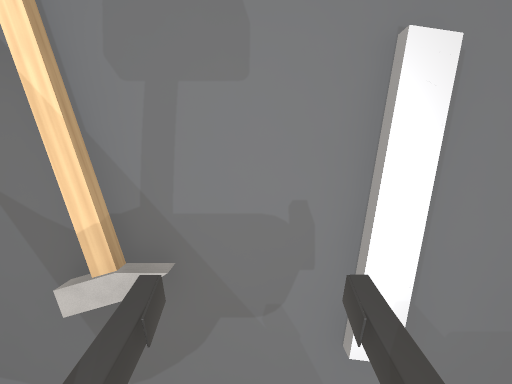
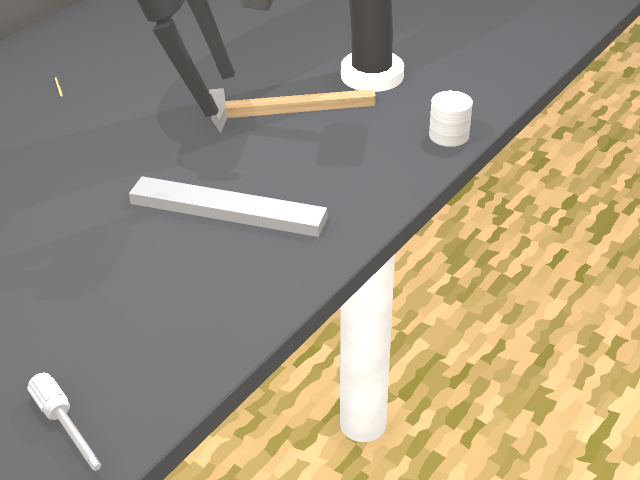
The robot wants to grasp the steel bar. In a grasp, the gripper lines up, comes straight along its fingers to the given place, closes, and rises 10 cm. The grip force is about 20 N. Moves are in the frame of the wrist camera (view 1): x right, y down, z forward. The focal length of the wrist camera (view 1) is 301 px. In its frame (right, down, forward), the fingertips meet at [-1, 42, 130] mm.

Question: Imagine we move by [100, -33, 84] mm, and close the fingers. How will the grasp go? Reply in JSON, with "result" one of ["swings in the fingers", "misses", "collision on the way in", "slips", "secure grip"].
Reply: {"result": "secure grip"}
